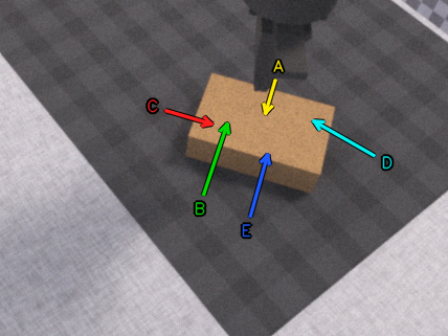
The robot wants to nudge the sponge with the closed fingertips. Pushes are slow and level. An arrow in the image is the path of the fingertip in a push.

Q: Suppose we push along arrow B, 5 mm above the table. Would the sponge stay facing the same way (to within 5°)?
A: No
